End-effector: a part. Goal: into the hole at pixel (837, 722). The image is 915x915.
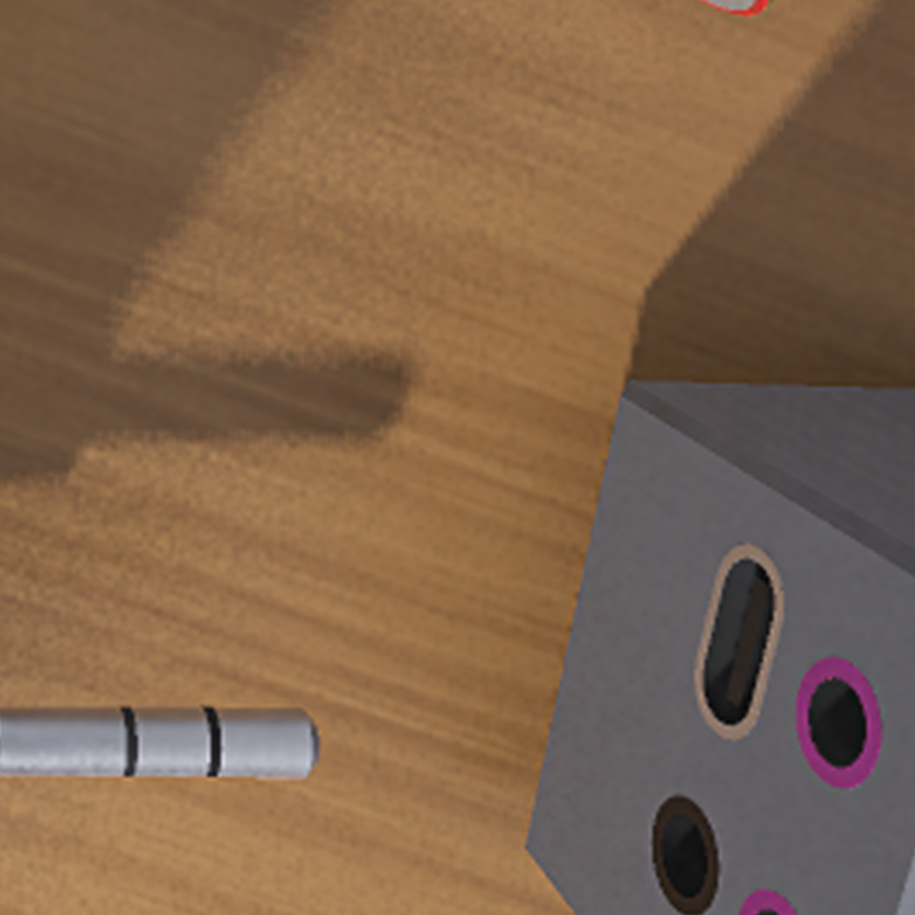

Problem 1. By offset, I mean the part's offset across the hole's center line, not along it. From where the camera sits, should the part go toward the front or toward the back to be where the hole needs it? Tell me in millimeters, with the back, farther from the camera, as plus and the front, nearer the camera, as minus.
-26.5 mm
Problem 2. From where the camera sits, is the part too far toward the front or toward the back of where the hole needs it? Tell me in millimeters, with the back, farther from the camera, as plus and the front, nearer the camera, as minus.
+26.5 mm
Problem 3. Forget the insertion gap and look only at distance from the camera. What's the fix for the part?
Move it toward the camera.
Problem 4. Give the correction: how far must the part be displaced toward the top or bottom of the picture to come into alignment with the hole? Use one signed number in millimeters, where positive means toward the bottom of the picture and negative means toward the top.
-3.1 mm
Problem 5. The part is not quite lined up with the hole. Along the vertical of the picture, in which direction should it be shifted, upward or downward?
Upward
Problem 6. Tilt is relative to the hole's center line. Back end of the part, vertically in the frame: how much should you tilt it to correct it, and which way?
1.7°, up
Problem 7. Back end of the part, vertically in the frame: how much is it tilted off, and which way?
1.7°, down
